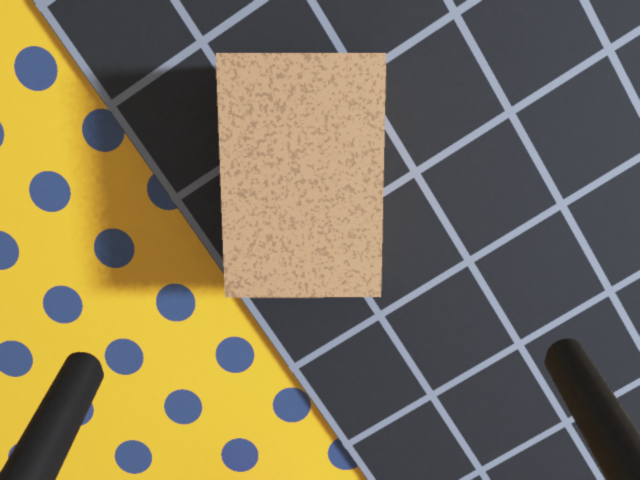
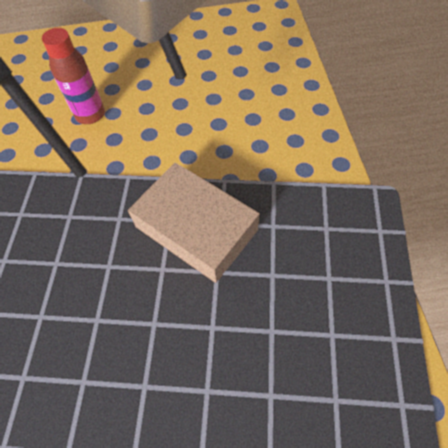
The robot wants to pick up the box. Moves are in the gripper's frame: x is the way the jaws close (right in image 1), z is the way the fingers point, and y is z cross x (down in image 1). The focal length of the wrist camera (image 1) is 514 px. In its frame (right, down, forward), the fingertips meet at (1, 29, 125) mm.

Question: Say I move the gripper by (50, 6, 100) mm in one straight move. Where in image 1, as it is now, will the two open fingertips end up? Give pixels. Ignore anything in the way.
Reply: (310, 199) and (568, 192)

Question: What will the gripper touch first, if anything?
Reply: Nothing

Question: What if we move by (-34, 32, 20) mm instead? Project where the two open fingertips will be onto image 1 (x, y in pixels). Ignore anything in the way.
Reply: (41, 396) and (388, 387)

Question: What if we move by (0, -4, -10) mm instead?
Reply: (83, 386) and (565, 373)

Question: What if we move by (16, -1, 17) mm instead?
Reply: (183, 316) and (578, 305)
